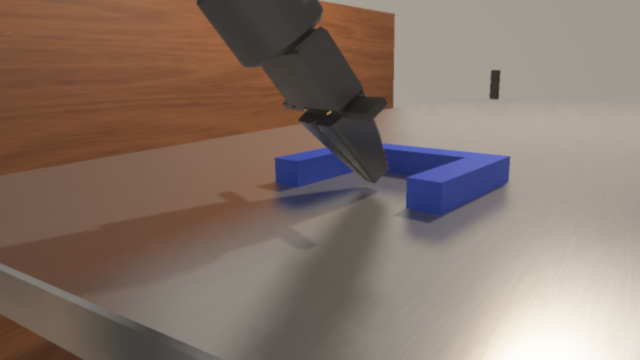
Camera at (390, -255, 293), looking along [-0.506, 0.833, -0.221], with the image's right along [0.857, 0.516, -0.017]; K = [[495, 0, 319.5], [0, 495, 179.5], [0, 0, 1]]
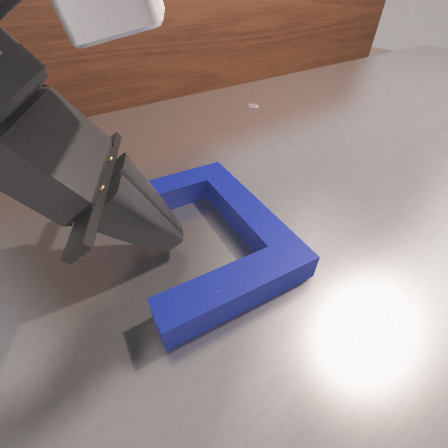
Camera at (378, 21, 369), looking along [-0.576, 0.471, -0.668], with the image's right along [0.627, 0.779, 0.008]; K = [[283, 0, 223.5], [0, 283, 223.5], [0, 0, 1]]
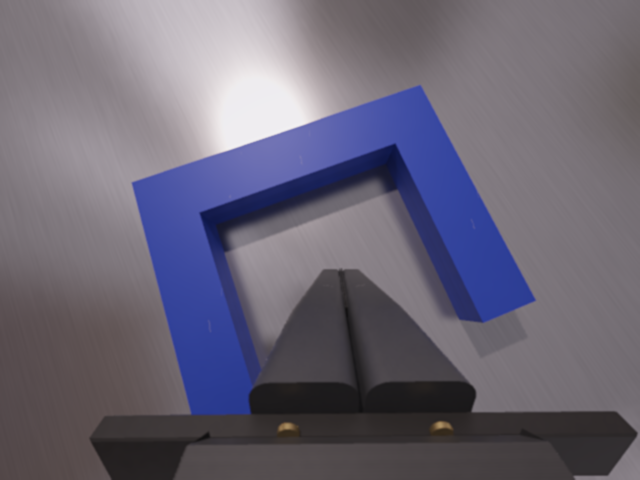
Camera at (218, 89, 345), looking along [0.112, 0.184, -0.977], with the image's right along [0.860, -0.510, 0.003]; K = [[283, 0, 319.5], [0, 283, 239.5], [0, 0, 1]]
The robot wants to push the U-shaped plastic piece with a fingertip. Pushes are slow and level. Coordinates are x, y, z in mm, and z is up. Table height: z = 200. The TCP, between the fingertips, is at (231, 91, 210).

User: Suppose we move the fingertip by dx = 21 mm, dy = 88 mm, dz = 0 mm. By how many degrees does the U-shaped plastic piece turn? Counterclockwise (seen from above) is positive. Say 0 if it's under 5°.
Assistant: 0

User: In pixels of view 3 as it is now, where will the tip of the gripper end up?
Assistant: (288, 122)

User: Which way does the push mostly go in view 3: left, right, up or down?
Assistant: up

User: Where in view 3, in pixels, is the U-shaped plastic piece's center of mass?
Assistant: (314, 218)
